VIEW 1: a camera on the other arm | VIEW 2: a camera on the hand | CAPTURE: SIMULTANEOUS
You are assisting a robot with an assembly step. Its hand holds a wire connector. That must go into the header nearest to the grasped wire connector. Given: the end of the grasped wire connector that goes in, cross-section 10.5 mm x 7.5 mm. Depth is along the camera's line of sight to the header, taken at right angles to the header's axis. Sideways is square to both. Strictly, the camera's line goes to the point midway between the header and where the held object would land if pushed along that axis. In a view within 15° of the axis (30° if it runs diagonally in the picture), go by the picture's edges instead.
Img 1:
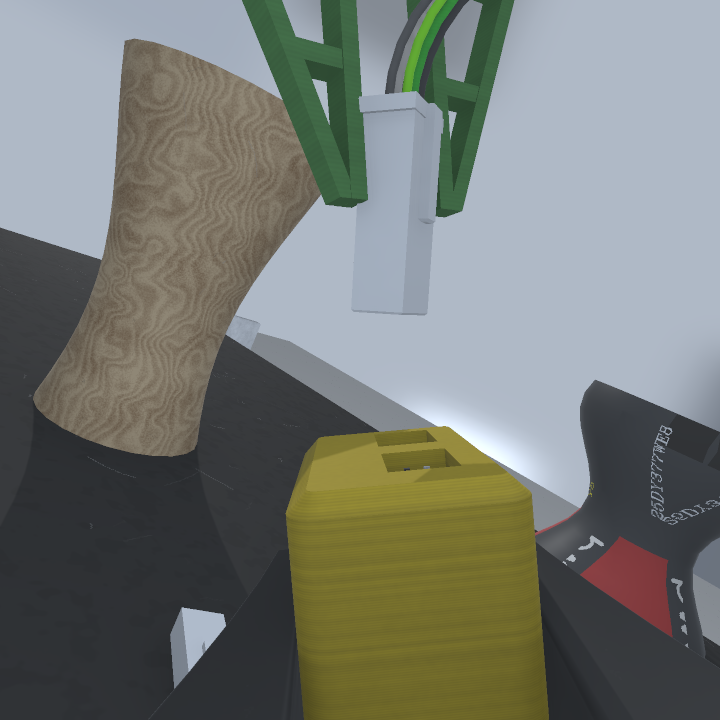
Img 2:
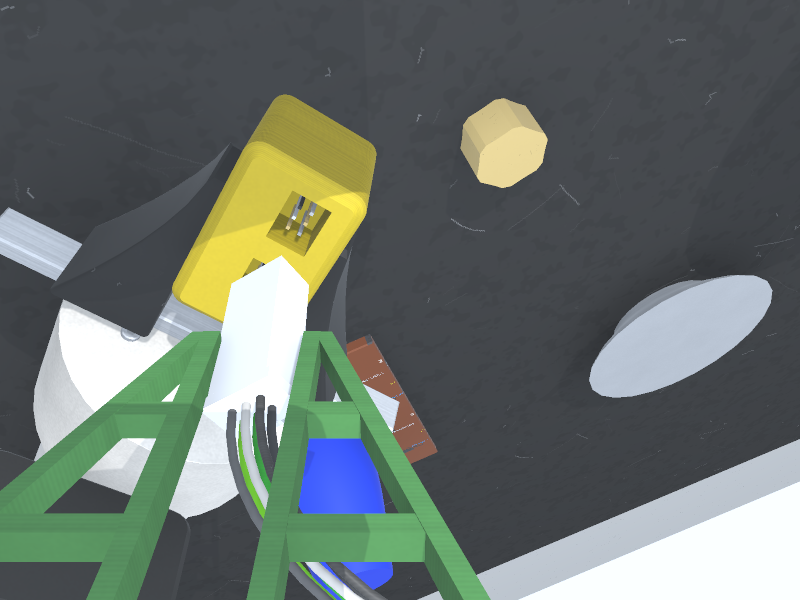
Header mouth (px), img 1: (403, 437)
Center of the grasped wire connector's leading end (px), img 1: (390, 313)
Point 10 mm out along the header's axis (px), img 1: (398, 370)
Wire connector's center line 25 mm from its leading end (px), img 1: (401, 133)
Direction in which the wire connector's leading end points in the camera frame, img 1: [-0.06, 0.99, 0.09]
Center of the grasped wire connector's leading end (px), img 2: (270, 283)
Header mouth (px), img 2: (298, 224)
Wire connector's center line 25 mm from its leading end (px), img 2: (254, 392)
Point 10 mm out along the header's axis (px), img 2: (289, 249)
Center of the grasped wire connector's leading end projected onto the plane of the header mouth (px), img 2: (288, 233)
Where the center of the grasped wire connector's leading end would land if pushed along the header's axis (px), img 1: (401, 441)

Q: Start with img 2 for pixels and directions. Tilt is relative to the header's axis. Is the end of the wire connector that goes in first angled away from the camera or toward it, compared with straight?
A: toward

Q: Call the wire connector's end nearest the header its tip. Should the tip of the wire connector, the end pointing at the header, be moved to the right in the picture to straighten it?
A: Yes

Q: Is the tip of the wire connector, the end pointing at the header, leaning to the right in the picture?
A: No

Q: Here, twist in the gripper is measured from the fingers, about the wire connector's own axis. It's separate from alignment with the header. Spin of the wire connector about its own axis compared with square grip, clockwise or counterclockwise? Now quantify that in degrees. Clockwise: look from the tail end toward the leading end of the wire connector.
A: Counterclockwise, 32°

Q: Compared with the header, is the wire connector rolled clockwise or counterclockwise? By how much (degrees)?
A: Clockwise, 26°

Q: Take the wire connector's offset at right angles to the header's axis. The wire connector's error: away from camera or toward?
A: Away from the camera.

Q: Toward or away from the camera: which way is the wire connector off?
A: Away from the camera

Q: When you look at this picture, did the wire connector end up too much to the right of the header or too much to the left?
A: left

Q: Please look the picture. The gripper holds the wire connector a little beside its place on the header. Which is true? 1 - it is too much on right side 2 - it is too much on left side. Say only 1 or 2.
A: 2
